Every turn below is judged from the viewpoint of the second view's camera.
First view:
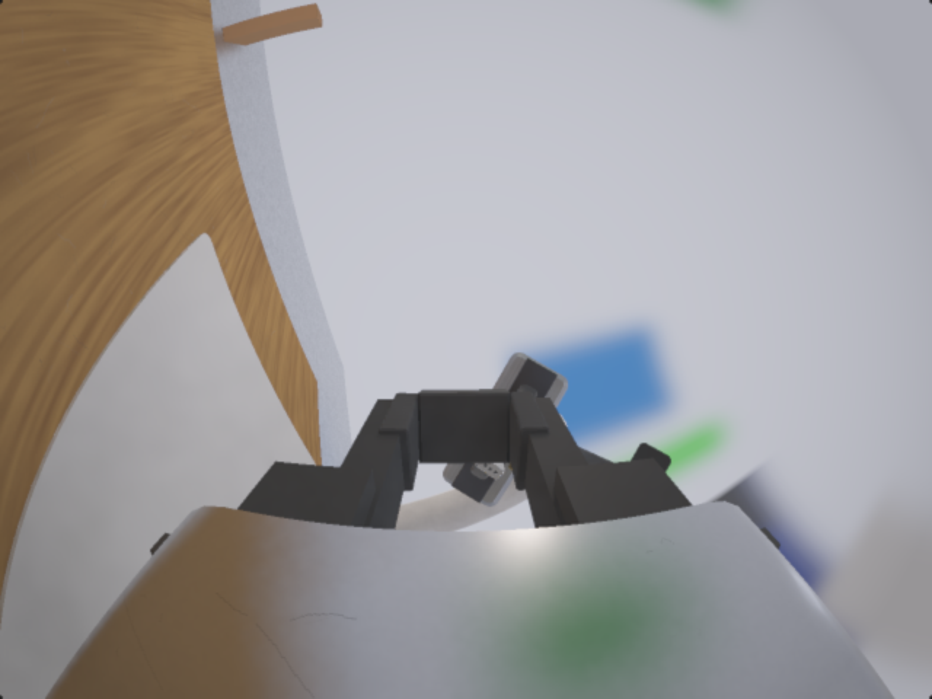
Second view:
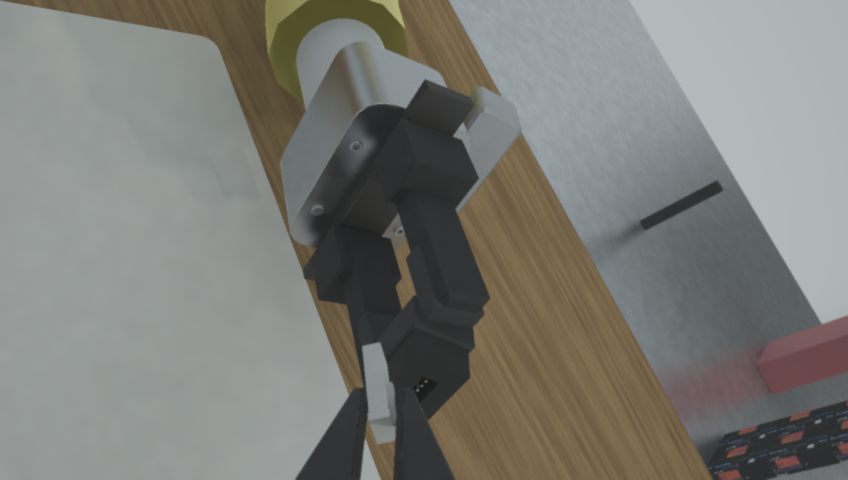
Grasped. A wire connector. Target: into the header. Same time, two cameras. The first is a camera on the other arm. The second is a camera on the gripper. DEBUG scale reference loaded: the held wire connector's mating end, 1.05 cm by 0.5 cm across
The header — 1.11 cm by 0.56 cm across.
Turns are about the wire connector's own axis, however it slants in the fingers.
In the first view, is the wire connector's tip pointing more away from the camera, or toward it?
toward

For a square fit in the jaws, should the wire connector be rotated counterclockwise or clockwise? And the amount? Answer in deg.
8° clockwise
